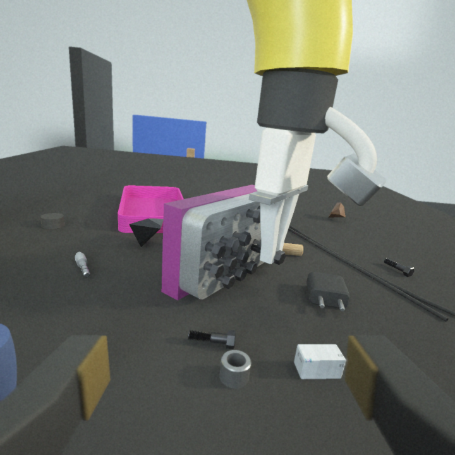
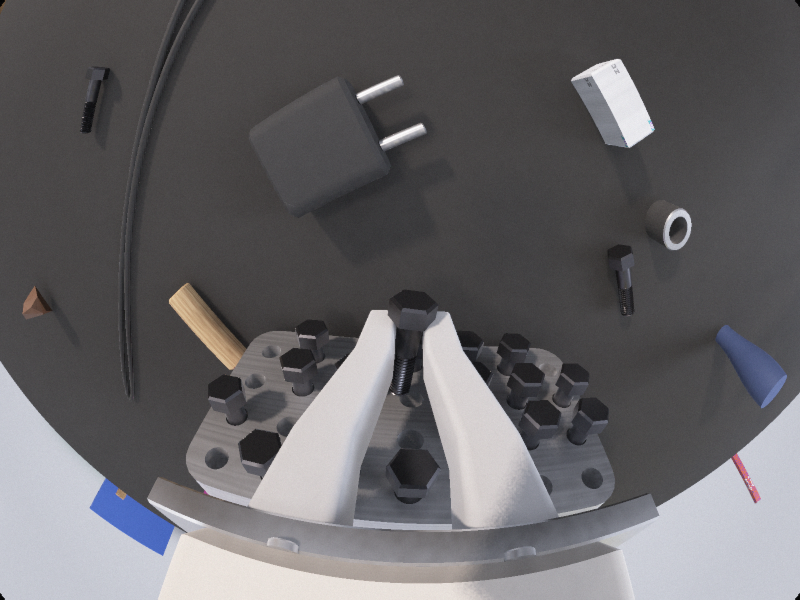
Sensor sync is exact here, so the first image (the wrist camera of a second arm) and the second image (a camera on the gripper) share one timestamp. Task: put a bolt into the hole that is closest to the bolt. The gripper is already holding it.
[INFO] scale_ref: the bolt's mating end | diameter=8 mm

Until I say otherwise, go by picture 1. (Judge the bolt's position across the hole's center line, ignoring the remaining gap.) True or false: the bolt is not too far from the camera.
False

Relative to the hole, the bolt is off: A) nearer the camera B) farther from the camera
B

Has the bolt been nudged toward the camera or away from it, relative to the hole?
Away from it

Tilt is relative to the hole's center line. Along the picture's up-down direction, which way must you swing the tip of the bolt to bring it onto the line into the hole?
Downward

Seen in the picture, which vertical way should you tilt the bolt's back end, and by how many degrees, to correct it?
Up, 2°

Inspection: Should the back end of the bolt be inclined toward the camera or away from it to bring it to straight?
The back end should be inclined 3° away from the camera.

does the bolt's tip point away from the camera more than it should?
yes

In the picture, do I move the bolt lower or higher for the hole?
Move it lower in the picture.

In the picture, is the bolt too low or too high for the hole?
It's too high in the picture.

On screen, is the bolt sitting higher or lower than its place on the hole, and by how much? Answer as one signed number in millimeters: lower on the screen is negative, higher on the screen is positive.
+4 mm
